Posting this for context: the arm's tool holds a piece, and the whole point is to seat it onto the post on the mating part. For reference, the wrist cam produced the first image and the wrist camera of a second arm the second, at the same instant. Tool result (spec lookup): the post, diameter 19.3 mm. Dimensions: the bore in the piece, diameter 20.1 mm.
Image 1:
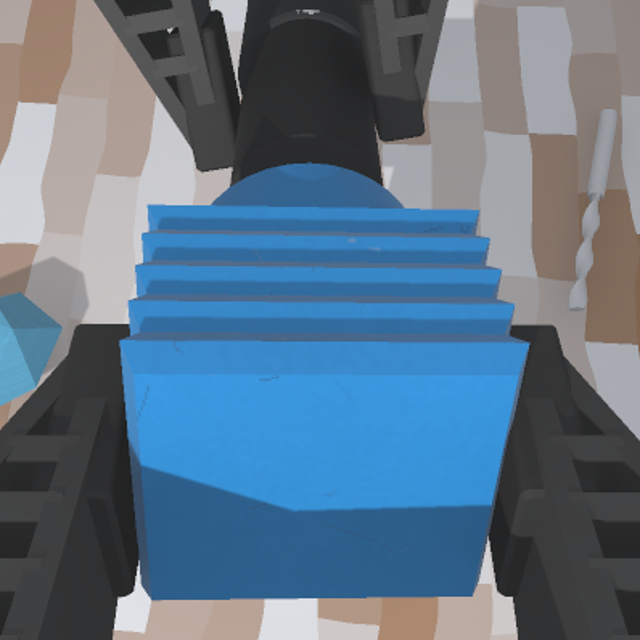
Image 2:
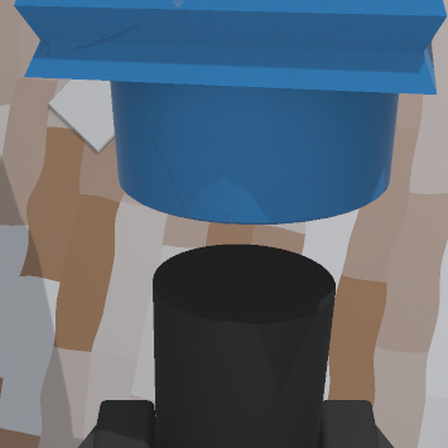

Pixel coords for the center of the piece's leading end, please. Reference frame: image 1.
(305, 265)

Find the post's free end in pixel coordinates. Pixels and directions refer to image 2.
(244, 279)

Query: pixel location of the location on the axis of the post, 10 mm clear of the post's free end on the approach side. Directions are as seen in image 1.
(306, 248)

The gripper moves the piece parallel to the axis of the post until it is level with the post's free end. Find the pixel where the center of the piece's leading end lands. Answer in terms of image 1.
(305, 217)

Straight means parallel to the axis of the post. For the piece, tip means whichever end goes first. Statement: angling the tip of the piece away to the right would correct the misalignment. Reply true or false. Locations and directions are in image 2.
false

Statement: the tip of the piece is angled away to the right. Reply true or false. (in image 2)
true

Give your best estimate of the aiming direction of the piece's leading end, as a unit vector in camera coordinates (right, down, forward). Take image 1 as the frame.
[-0.05, -0.55, 0.83]

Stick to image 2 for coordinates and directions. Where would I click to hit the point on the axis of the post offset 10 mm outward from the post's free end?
(248, 188)

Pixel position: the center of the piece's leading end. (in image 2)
(253, 175)

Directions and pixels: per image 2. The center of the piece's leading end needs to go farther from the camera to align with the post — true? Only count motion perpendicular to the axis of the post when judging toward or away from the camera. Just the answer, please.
No

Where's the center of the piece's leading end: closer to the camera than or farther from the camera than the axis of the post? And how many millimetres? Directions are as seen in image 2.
Farther, 1.9 mm

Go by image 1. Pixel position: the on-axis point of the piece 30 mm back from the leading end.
(317, 451)

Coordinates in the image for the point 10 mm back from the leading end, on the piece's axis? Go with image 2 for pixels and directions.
(254, 72)

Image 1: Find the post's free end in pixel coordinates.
(306, 204)

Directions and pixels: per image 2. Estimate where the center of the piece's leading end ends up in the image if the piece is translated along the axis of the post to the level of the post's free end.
(248, 272)
